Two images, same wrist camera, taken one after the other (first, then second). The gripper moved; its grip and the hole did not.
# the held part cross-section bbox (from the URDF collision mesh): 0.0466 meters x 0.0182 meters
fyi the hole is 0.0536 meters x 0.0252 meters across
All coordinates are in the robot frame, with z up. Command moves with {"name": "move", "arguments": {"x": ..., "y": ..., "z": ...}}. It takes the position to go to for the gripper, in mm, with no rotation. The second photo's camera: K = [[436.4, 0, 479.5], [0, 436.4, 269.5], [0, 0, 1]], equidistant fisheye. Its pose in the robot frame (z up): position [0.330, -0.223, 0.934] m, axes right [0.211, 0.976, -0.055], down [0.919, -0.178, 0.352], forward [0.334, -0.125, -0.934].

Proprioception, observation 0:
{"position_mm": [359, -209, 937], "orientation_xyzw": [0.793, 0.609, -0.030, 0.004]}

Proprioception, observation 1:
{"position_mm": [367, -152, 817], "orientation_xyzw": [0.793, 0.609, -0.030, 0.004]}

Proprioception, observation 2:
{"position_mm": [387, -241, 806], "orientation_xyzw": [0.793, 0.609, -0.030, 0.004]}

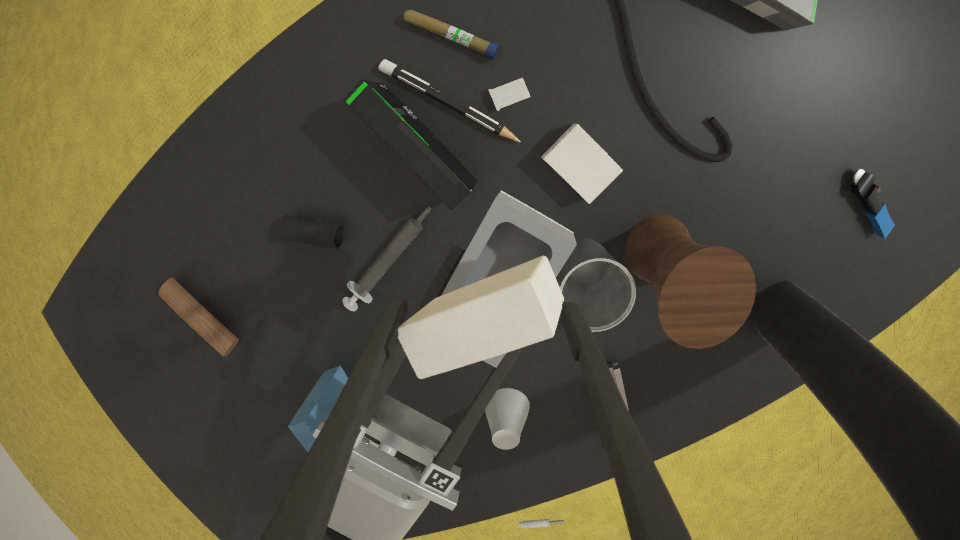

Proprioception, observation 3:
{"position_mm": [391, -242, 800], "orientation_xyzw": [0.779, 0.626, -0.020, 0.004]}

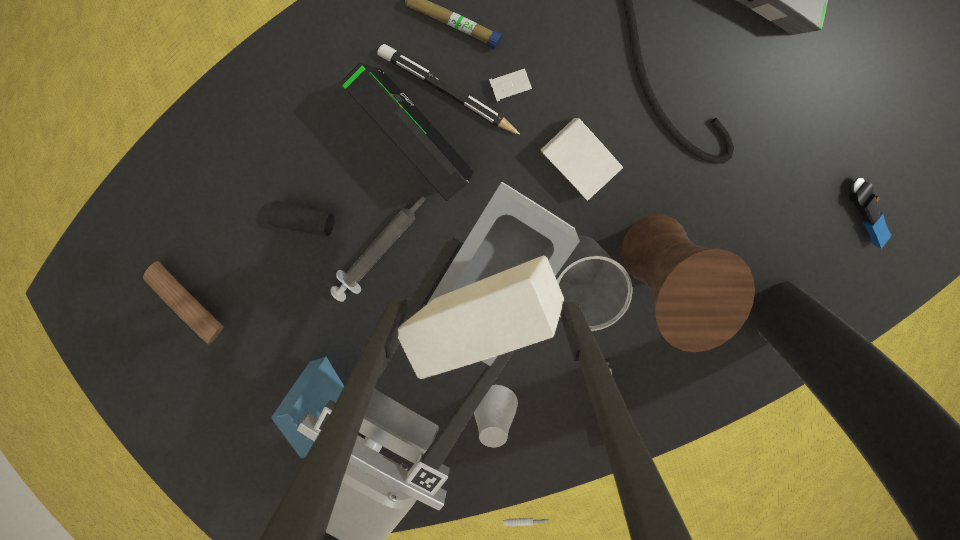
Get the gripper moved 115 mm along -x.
{"name": "move", "arguments": {"x": 276, "y": -242, "z": 800}}

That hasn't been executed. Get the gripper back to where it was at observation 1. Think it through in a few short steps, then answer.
Now at [391, -242, 800]
Move by [-24, 90, 17]
x: 391 - 24 = 367
y: -242 + 90 = -152
z: 800 + 17 = 817
Answer: {"name": "move", "arguments": {"x": 367, "y": -152, "z": 817}}

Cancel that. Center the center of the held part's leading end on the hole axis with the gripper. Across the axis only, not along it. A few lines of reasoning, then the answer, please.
Now at [391, -242, 800]
Move by [-2, -2, 0]
x: 391 - 2 = 389
y: -242 - 2 = -244
z: 800 + 0 = 800
Answer: {"name": "move", "arguments": {"x": 389, "y": -244, "z": 800}}
